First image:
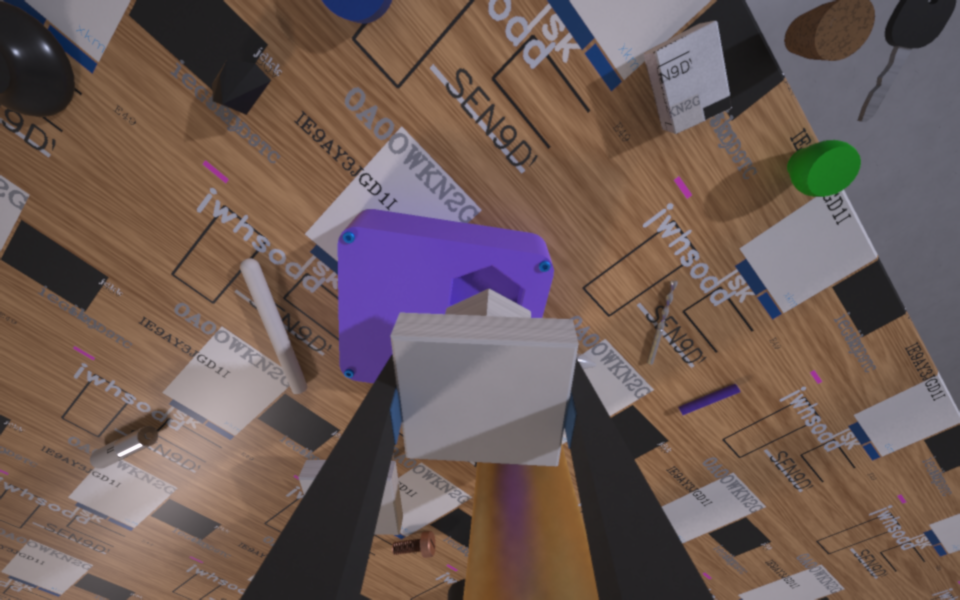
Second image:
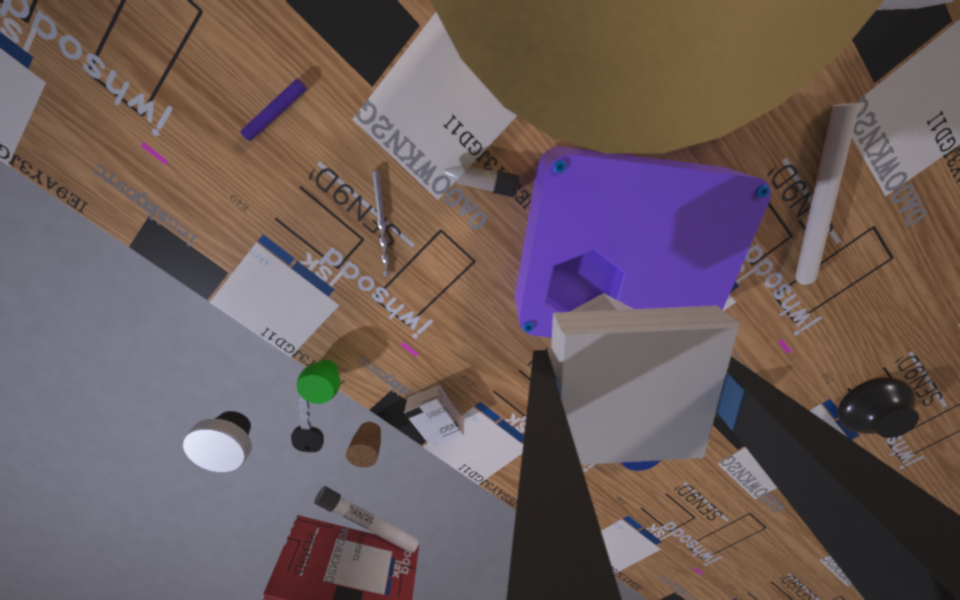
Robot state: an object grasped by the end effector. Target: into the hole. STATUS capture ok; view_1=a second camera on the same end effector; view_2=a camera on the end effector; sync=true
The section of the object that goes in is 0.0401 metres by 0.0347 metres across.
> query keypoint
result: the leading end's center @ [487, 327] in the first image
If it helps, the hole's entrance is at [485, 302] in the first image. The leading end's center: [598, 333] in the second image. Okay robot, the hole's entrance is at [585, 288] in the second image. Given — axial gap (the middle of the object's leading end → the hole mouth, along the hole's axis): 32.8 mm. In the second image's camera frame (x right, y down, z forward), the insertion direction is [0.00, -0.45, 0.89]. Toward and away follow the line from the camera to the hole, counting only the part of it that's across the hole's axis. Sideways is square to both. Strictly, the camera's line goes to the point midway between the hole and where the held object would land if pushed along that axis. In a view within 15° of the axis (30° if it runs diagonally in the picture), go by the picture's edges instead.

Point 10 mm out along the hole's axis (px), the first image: [485, 312]
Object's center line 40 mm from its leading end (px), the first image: [483, 394]
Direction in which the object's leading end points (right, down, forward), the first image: [0.06, -0.52, 0.85]
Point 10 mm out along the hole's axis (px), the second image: [589, 297]
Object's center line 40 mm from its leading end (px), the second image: [632, 389]
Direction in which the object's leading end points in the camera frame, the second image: [-0.05, -0.42, 0.91]
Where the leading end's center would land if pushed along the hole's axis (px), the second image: [581, 300]
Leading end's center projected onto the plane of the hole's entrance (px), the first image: [487, 291]

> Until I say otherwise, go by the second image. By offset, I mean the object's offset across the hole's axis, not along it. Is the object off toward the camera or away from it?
away

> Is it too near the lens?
No

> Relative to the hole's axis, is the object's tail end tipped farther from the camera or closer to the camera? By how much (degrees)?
Closer, 1°

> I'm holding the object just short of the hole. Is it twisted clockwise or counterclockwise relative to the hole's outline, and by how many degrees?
Counterclockwise, 8 degrees.

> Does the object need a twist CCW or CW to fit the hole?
It needs an 8° twist CW.

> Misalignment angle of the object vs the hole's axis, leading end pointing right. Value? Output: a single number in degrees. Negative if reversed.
-3

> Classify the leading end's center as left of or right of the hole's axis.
Left

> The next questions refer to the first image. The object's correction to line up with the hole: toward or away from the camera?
Away

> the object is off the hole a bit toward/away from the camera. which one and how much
toward, 6 mm

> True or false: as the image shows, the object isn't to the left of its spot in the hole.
True
